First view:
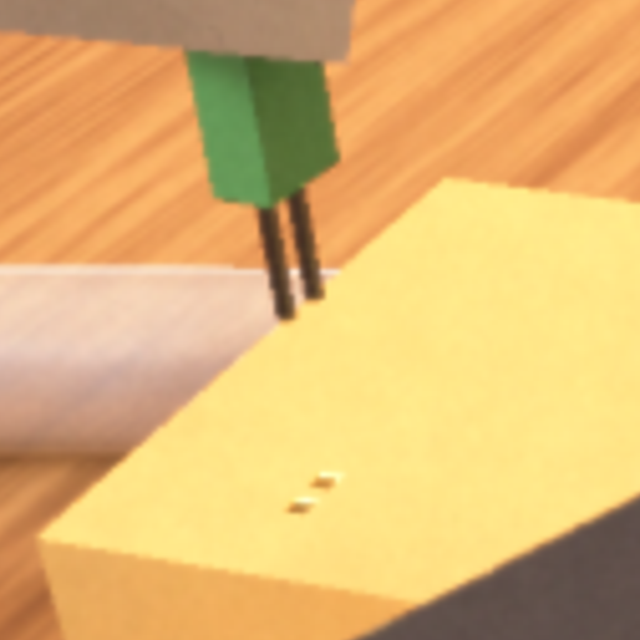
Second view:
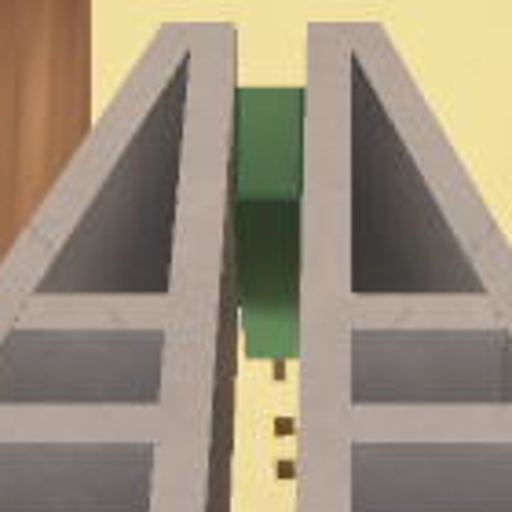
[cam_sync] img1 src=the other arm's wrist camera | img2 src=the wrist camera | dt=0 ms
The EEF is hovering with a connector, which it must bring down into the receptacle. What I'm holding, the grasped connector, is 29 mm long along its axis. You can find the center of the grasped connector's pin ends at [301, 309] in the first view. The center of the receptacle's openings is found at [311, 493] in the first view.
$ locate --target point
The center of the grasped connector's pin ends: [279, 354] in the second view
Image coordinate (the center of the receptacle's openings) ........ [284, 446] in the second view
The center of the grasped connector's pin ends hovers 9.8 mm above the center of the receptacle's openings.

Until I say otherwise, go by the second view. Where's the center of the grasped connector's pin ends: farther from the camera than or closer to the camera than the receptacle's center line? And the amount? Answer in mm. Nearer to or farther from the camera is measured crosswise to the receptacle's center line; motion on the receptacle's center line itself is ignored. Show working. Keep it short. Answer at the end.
The second view: leading end at [279, 354], receptacle at [284, 446]
The first view: leading end at [301, 309], receptacle at [311, 493]
Let g be the gap along the axis, d the offset away from the second view's camera, and s the offset to the right in the second view
s ≈ 0.0 mm
In the second view it looks 5.1 mm out along the axis: 0.27 g + 0.96 d = 5.1
In the first view it looks 9.5 mm out along the axis: 0.87 g + 0.41 d - 0.29 s = 9.5
Solving: g = 9.7 mm, d = 2.6 mm
=> 2.6 mm farther
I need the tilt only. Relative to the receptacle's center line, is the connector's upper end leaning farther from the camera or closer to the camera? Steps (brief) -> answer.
If it were straight, the connector would be seen about 18° from end-on
It's seen about 20° from end-on
Its upper end leans 20 - 18 = 2° farther from the camera, so its leading end points closer to the camera
=> Farther
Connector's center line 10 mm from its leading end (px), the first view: [268, 131]
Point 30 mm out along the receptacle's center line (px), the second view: [275, 281]
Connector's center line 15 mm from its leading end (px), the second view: [274, 253]
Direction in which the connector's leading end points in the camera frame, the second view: [0.00, 0.56, 0.83]
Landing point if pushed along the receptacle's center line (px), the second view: [282, 404]
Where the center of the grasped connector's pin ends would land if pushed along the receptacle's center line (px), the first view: [336, 468]
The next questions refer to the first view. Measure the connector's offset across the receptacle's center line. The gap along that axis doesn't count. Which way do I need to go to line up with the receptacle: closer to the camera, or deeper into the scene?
Closer to the camera.
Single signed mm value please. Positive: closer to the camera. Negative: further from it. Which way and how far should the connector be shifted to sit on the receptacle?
2.1
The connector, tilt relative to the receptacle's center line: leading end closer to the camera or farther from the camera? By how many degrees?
2° closer
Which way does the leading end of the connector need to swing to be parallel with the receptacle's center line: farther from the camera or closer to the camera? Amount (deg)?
2° farther
